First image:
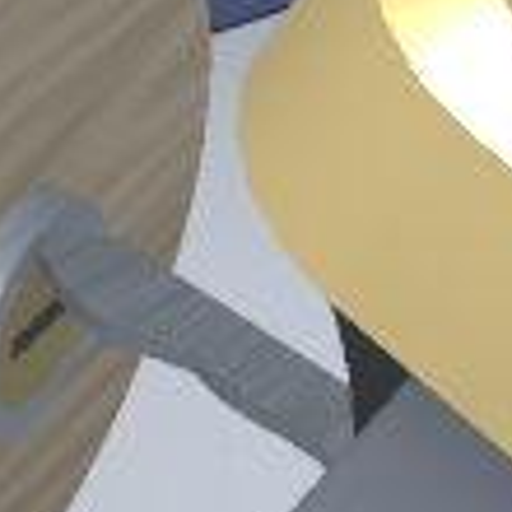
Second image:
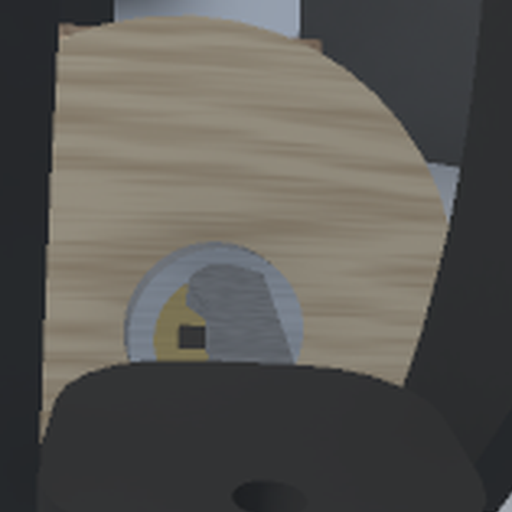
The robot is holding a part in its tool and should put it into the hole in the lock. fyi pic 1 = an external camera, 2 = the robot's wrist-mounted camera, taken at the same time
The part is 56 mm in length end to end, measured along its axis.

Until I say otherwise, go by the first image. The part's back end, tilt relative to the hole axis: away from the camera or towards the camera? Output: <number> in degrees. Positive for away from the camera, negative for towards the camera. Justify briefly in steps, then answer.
If it were straight, the part would be seen about 68° from end-on
It's seen about 62° from end-on
Its back end leans 68 - 62 = 6° towards the camera, so its tip points away from the camera
Answer: -6
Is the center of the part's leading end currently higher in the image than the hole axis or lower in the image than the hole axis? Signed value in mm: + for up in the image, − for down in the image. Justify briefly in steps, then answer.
Tip at (51,250), hole at (41,322)
Gap along the axis ≈ 0.4 mm
Pushed straight in, it lands at (46,248)
Its miss has a component of 69.4 px up in the image
Scale that way ≈ 13.51 px/mm
Offset = 69.4 / 13.51 = 5.1 mm
Answer: 5.1
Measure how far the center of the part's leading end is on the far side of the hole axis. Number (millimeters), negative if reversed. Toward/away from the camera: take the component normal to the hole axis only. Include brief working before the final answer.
The first image: tip at (51,250), hole at (41,322)
The second image: tip at (221,273), hole at (217,337)
Let g be the gap along the axis, d the offset away from the first image's camera, and s the offset downward in the first image
s ≈ -5.1 mm
In the first image it looks -1.5 mm out along the axis: 0.93 g + 0.37 d = -1.5
In the second image it looks -5.0 mm out along the axis: 0.38 g + 0.92 d + 0.11 s = -5.0
Solving: g = 0.4 mm, d = -5.0 mm
Answer: -5.0
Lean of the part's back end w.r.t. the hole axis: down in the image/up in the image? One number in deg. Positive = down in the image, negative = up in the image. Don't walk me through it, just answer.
9
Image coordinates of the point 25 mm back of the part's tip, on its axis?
(308,418)
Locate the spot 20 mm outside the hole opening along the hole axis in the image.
(274,423)
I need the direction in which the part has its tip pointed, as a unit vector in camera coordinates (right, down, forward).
[-0.73, -0.50, 0.47]
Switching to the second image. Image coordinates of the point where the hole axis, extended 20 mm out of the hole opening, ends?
(270,405)
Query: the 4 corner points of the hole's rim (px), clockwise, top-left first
(178,325), (257,325), (255,349), (177,348)
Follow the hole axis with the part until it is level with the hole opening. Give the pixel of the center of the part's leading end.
(221,272)
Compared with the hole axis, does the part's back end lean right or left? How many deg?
Left, 11°
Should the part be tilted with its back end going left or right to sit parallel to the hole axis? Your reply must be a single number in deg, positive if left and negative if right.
-11
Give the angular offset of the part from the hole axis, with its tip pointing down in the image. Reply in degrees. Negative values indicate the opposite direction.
-2
